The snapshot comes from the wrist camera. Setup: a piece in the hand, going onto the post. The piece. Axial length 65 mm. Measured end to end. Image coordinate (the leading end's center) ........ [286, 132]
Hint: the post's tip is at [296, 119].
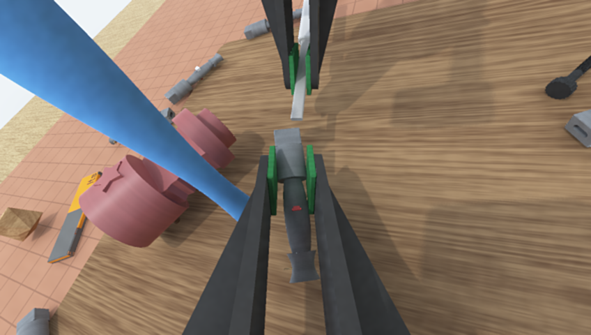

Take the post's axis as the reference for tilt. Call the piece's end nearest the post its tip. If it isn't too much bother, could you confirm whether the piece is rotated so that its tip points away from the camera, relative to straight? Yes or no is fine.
No
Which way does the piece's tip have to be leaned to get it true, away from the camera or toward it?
Away
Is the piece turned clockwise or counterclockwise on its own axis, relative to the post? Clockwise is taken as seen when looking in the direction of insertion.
clockwise
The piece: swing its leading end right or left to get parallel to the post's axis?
right
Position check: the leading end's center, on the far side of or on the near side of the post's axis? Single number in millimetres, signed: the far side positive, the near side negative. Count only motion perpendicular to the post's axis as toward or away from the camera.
1.0
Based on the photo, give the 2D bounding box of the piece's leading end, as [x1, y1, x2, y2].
[273, 127, 299, 137]
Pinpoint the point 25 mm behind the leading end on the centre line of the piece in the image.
[292, 182]
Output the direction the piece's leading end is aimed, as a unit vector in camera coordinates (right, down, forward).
[-0.12, -0.95, 0.30]
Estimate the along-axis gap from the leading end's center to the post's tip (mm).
7.8
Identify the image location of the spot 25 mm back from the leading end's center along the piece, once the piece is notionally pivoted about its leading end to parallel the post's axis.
[279, 179]
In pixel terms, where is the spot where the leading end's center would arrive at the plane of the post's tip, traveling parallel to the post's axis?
[288, 119]
